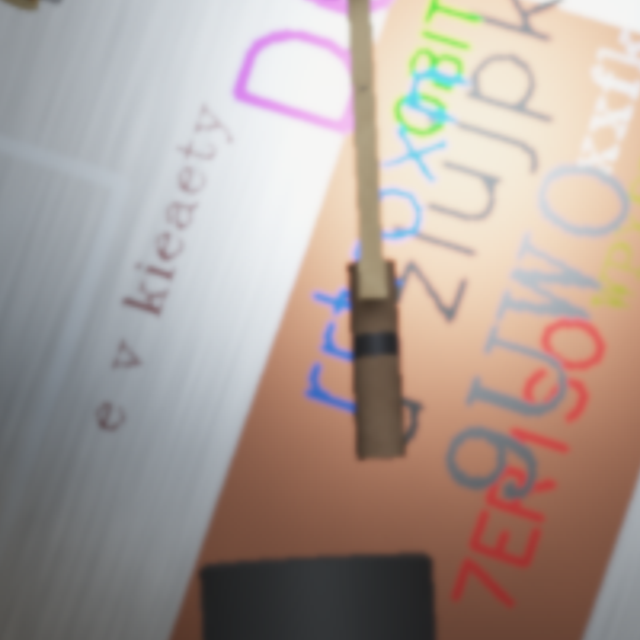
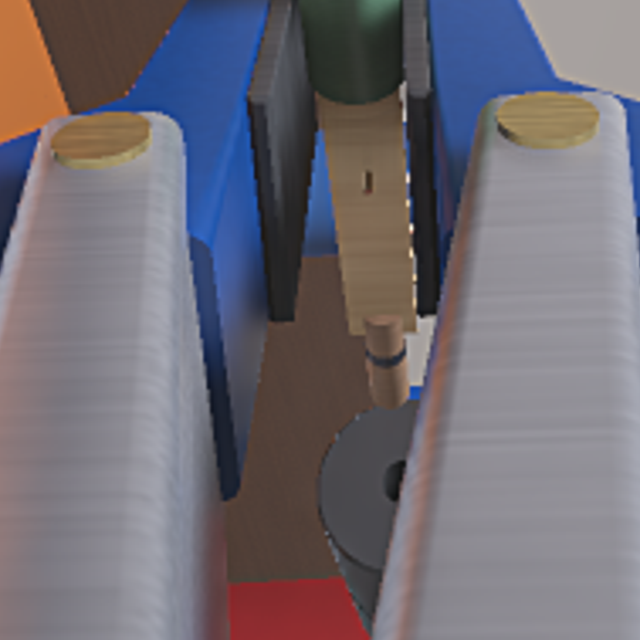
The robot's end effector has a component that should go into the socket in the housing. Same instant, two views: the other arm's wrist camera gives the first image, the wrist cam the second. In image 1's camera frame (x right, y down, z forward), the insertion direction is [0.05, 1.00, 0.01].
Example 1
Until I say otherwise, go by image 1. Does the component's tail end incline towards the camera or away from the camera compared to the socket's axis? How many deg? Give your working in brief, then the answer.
Leading end at (381, 458)
30 mm back along its center line: (360, 41)
If it were straight, that would be at (361, 58)
The difference has a component of 18.7 px towards the camera
At about 6.57 px/mm, that's 18.7 / 6.57 = 2.8 mm
Its tail end leans asin(2.8 / 30) = 5° that way, so its leading end points away from the camera
So: Towards, 5°

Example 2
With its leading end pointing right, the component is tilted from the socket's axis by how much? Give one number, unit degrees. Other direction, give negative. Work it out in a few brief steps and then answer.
Leading end at (381, 458)
30 mm back along its center line: (360, 41)
If it were straight, that would be at (361, 58)
The difference has a component of 1.5 px left
At about 13.6 px/mm, that's 1.5 / 13.6 = 0.1 mm
Its tail end leans asin(0.1 / 30) = 0° that way
So: 0

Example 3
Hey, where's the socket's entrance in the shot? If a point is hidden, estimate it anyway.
(315, 559)

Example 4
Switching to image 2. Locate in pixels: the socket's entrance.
(404, 481)

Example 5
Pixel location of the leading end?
(390, 391)

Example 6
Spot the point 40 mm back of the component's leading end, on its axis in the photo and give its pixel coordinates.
(362, 110)

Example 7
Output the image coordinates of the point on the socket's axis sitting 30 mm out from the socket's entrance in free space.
(352, 305)

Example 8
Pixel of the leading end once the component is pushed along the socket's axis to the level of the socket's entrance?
(400, 429)

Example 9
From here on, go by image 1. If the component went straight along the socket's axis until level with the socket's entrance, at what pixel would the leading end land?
(386, 555)
